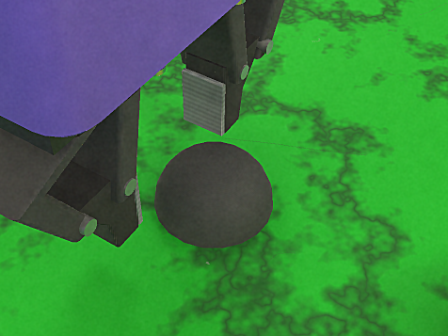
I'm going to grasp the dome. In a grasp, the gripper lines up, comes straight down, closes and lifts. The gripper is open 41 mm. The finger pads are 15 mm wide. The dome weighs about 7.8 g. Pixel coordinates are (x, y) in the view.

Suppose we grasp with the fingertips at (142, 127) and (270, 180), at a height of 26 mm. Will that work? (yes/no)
no
